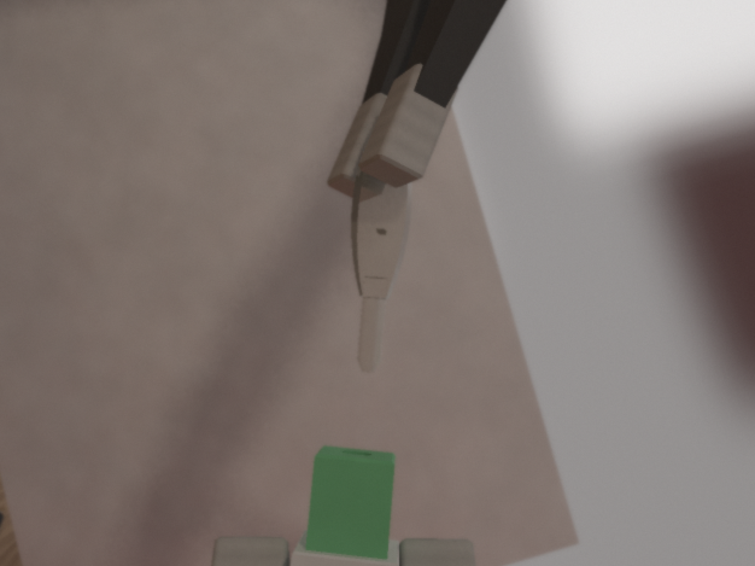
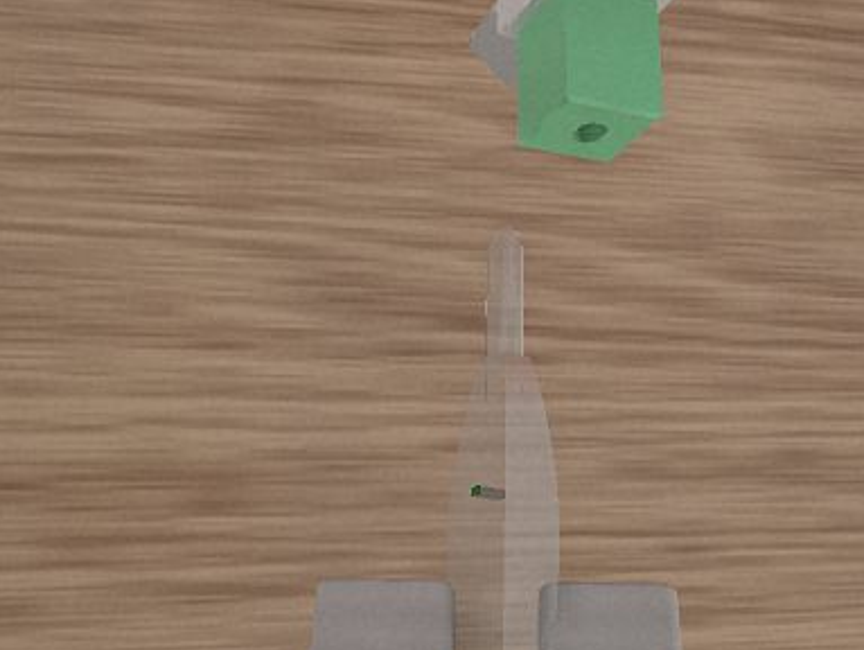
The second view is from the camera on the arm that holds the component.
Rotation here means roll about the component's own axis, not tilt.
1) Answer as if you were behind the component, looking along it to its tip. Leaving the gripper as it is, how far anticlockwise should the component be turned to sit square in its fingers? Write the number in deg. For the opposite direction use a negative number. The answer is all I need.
+31.4
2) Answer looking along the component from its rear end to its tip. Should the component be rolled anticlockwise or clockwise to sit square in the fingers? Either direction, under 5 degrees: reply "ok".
anticlockwise
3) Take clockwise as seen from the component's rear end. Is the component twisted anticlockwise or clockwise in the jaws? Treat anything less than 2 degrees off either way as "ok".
clockwise
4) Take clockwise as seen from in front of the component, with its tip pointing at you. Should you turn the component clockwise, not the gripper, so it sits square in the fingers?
yes
